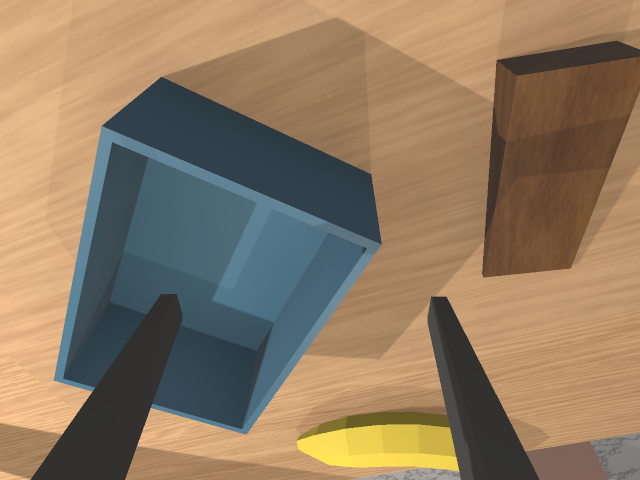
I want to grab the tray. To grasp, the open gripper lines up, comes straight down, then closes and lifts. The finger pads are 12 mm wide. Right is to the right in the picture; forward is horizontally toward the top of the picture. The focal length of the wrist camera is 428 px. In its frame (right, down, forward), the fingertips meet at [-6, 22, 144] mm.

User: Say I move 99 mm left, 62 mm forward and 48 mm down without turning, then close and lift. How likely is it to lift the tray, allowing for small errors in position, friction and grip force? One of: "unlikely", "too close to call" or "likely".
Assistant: unlikely
